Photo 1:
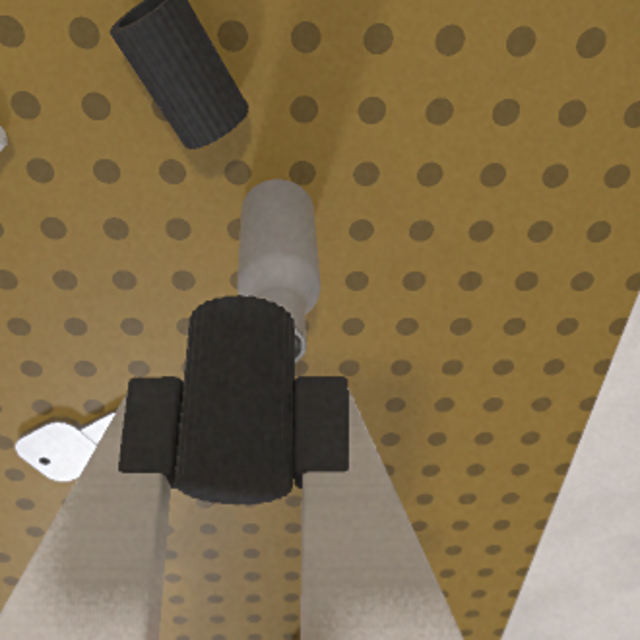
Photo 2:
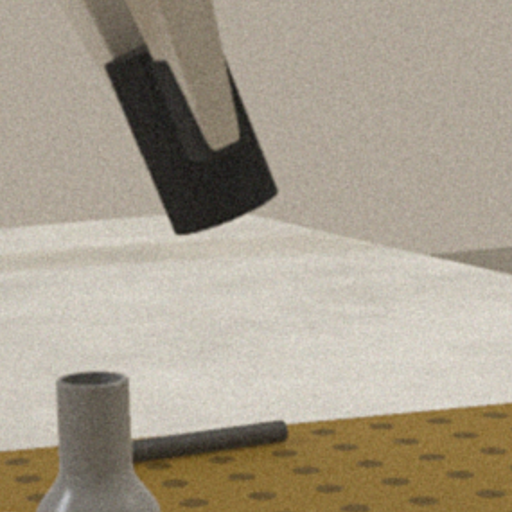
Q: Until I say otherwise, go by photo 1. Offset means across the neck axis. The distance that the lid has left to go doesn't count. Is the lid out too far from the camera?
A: No
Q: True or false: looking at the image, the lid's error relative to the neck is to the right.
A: False
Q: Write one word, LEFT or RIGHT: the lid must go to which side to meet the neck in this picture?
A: RIGHT
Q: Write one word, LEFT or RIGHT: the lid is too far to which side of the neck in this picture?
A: LEFT
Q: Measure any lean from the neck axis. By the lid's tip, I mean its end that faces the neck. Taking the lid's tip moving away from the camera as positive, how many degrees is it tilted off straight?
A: -21°
